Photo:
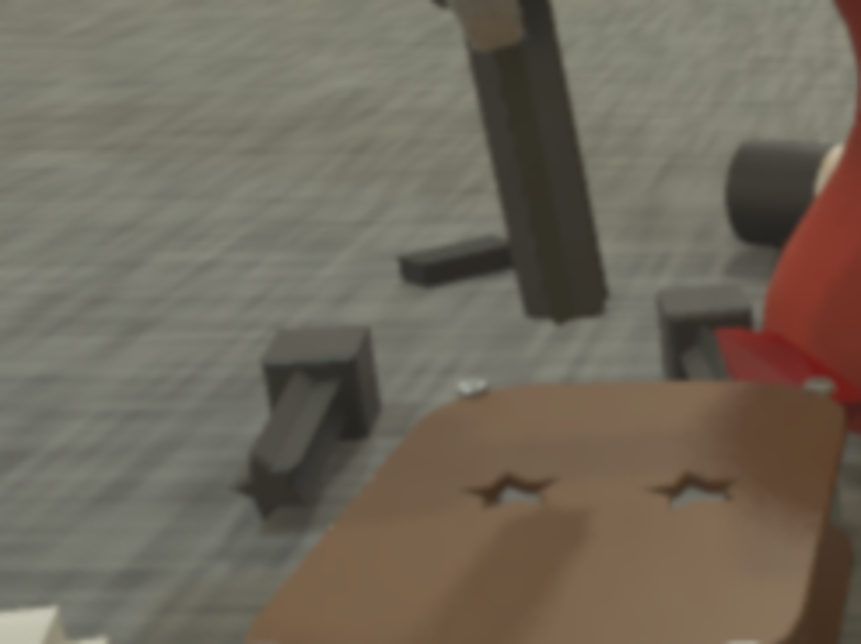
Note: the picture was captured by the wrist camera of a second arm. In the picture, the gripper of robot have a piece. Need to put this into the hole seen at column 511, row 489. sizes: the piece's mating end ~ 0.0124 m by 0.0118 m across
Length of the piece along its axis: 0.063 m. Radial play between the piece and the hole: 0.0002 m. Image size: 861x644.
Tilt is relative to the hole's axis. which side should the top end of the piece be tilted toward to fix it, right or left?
right

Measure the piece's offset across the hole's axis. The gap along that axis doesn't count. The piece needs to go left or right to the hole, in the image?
Left

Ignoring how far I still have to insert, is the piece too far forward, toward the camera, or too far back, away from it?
It's too far back.

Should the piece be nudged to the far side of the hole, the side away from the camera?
No
